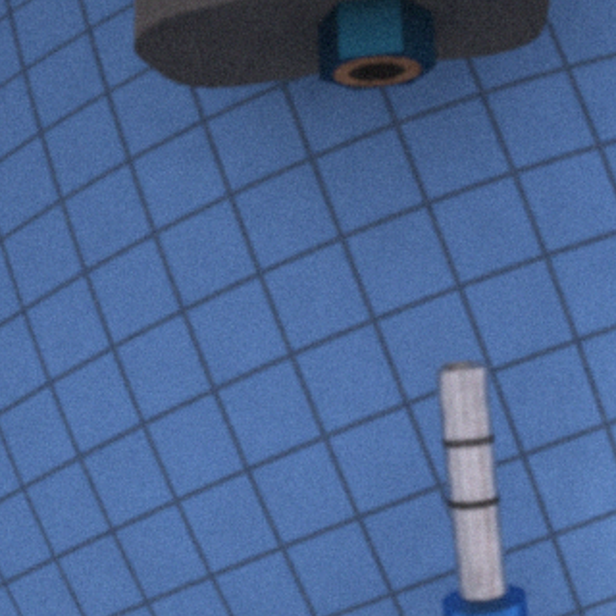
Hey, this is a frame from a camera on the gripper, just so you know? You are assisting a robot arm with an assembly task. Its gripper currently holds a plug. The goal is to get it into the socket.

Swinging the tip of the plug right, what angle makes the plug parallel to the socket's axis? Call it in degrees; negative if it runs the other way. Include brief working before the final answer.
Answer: Tip at (460, 361)
30 mm back along its center line: (484, 598)
If it were straight, that would be at (479, 598)
The difference has a component of 4.2 px right
At about 7.79 px/mm, that's 4.2 / 7.79 = 0.5 mm
Its rear end leans asin(0.5 / 30) = 1° that way, so its tip points left
=> 1

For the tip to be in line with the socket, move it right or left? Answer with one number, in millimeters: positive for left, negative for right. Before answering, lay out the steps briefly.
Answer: Tip at (460, 361), socket at (377, 72)
Gap along the axis ≈ 38.0 mm
Pushed straight in, it lands at (439, 59)
Its miss has a component of 62.9 px right
Scale that way ≈ 8.23 px/mm
Offset = 62.9 / 8.23 = 7.6 mm
=> 7.6

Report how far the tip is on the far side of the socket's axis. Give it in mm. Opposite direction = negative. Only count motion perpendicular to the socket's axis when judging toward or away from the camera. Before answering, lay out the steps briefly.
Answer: Tip at (460, 361), socket at (377, 72)
Gap along the axis ≈ 38.0 mm
Pushed straight in, it lands at (439, 59)
Its miss has a component of 7.9 px toward the camera
Scale that way ≈ 2.72 px/mm
Offset = 7.9 / 2.72 = 2.9 mm
=> -2.9
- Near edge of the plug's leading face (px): (461, 362)
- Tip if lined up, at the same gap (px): (397, 366)
